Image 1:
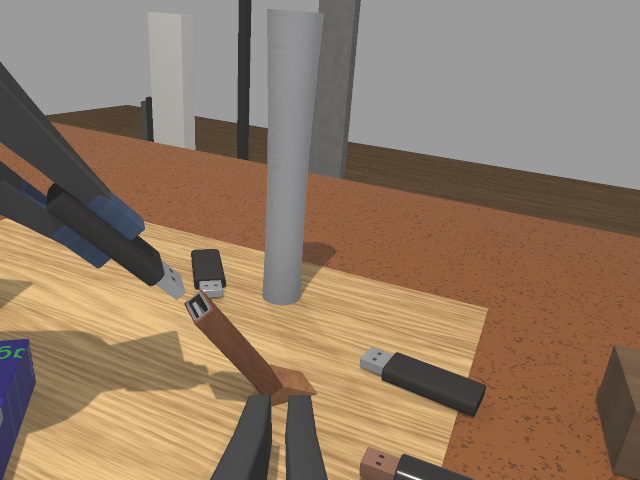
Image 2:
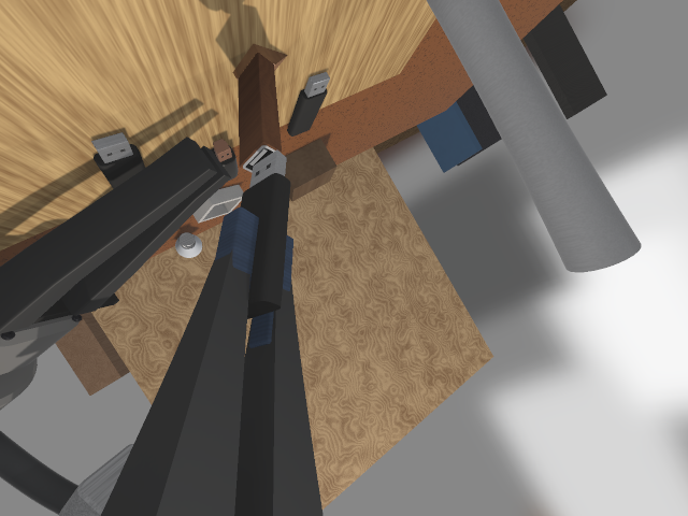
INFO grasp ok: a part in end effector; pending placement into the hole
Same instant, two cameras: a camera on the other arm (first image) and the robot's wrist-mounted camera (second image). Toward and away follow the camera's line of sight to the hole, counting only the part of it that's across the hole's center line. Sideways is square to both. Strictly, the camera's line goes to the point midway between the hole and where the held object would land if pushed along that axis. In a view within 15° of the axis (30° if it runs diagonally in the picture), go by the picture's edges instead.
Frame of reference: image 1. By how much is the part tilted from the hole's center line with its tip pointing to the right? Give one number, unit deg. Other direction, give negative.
8
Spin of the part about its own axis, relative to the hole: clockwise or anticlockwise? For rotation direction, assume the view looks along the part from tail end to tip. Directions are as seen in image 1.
clockwise
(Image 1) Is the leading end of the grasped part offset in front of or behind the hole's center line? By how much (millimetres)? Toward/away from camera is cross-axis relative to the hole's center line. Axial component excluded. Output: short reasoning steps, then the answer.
Image 1: tip at [178, 287], hole at [197, 305]
Image 2: tip at [269, 161], hole at [260, 160]
Let g be the gap along the axis, d the offset away from image 1's camera, and s the offset to the right in image 1
s ≈ -0.5 mm
In image 1 it looks 9.7 mm out along the axis: 0.85 g + 0.53 d = 9.7
In image 2 it looks 0.3 mm out along the axis: 0.73 g - 0.61 d + 0.33 s = 0.3
Solving: g = 6.8 mm, d = 7.4 mm
Answer: behind, 7.4 mm
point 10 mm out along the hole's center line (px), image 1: [181, 288]
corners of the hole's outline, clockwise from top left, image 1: [187, 302], [199, 293], [208, 309], [196, 319]
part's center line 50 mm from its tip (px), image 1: [65, 200]
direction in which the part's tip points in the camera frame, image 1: [0.53, 0.59, 0.61]
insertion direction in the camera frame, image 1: [0.45, 0.69, 0.56]
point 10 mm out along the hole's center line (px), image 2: [261, 181]
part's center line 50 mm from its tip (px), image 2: [252, 297]
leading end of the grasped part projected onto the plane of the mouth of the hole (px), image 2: [268, 146]
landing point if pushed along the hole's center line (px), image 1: [189, 299]
